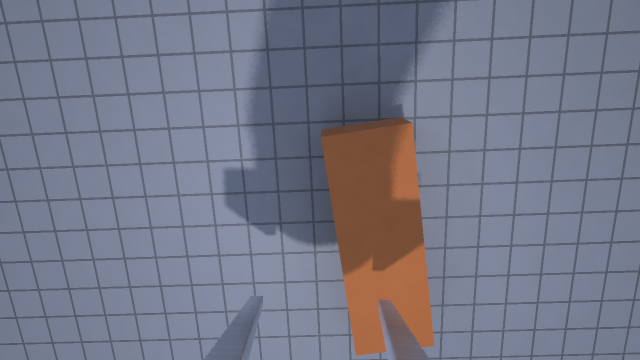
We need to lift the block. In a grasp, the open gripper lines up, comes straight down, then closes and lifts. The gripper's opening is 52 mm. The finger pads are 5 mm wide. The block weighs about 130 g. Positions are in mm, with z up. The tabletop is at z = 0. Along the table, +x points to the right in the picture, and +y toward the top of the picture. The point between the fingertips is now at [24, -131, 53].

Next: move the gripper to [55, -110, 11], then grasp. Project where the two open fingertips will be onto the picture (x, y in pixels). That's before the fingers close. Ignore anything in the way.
[330, 223] and [425, 225]

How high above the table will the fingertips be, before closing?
11 mm

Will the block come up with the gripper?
Yes.

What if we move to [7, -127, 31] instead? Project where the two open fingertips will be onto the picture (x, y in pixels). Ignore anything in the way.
[235, 269] and [337, 272]

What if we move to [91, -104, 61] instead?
[417, 255] and [544, 258]

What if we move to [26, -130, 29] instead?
[273, 271] and [375, 275]

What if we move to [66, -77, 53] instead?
[357, 186] and [483, 189]

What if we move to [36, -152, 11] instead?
[296, 291] and [387, 293]

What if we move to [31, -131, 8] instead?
[288, 255] and [380, 258]
